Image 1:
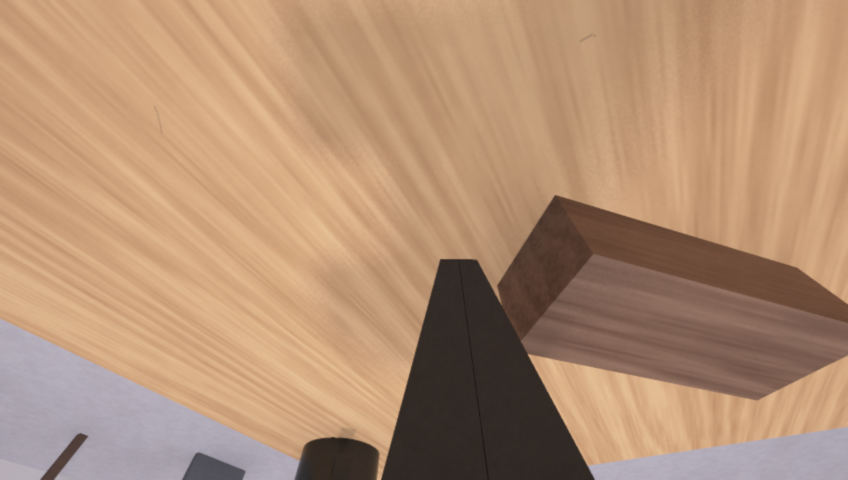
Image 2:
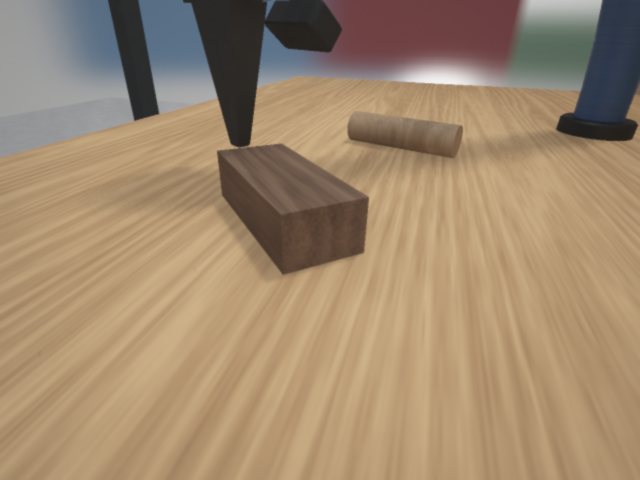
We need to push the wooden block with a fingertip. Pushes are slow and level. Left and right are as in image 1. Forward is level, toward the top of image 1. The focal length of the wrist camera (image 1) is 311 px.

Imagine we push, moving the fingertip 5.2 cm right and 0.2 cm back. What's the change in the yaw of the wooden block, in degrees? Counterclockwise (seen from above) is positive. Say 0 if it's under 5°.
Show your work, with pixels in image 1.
The push goes from (457, 269) to (610, 275).
In image 1, it goes mostly right.
The center of mass is at (664, 306). Projected to the push's height, it's at (680, 326).
The push's line passes above the center of mass.
Pushing right, above the center of mass, turns it clockwise.
Answer: -7

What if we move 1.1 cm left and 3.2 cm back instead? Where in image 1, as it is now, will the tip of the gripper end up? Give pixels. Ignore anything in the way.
(424, 327)

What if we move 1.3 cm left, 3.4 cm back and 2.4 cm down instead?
(421, 287)
